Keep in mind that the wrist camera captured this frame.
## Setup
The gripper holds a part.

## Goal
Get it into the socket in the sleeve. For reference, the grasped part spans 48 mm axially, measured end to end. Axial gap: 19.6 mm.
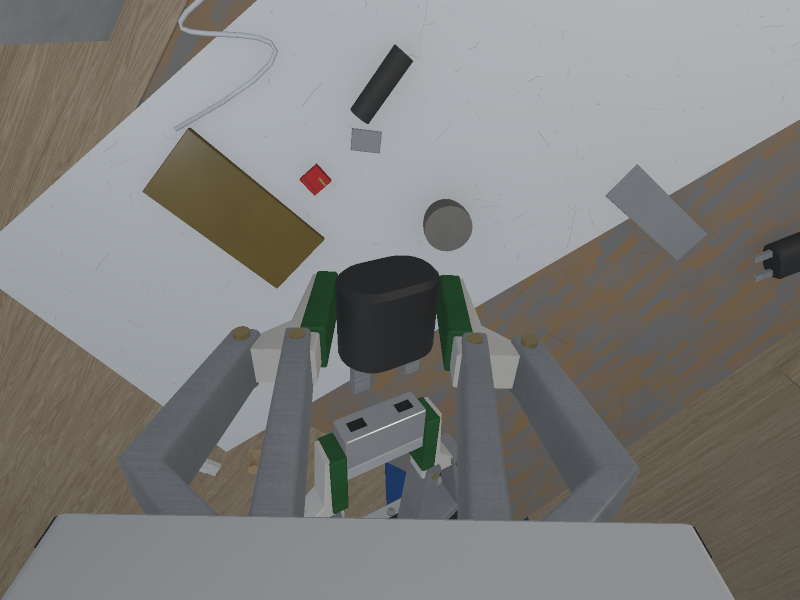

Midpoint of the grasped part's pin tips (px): (385,379)
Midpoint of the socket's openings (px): (380,415)
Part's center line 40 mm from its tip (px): (387,293)
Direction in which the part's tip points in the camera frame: [-0.04, 0.84, 0.54]
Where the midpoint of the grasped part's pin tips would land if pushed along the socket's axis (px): (384,414)

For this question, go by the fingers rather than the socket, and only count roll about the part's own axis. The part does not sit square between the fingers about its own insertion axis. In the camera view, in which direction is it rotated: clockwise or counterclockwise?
Counterclockwise

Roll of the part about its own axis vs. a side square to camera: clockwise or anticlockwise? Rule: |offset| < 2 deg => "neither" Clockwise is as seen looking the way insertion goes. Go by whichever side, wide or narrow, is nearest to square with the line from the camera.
Anticlockwise

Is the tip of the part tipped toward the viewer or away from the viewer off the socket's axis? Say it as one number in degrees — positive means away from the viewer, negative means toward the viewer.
0.0
